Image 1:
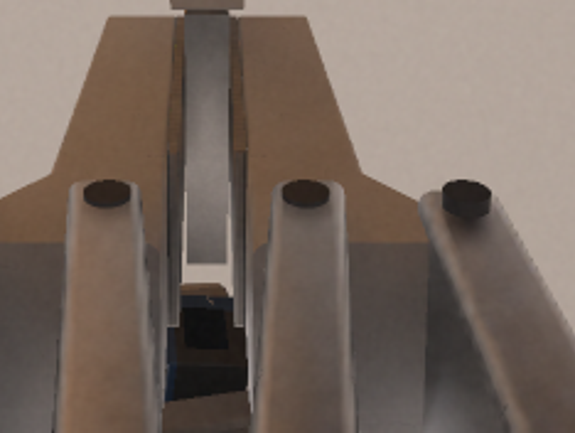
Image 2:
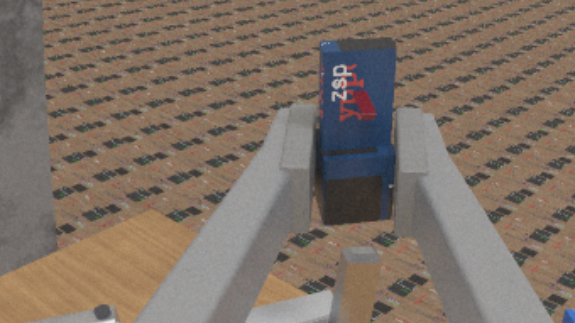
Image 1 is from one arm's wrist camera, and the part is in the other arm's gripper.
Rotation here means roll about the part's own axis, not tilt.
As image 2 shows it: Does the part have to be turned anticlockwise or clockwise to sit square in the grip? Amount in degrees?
Clockwise, 13°
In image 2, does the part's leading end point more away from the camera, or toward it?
Away
